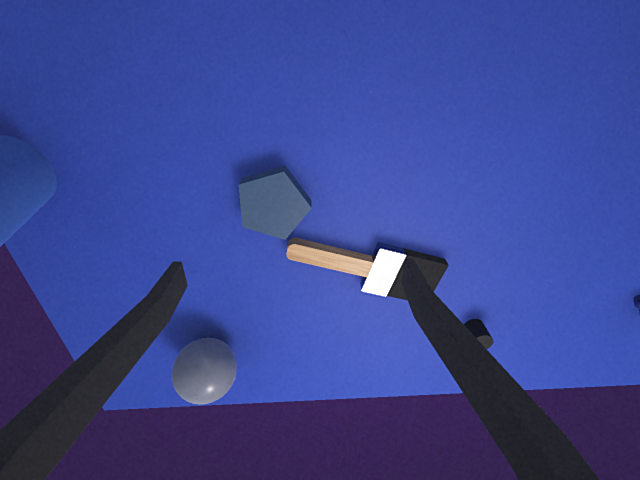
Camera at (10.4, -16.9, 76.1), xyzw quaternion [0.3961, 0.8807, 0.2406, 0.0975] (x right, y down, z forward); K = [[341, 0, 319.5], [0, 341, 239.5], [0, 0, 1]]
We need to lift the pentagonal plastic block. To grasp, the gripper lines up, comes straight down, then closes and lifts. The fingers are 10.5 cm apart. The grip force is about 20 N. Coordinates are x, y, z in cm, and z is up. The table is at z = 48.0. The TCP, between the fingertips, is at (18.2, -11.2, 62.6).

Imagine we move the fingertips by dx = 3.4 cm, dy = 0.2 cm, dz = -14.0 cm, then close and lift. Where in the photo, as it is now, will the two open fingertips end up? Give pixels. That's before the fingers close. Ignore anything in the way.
(218, 204) and (338, 203)

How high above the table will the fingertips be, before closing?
0.6 cm

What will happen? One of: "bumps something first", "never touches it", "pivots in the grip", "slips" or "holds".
holds
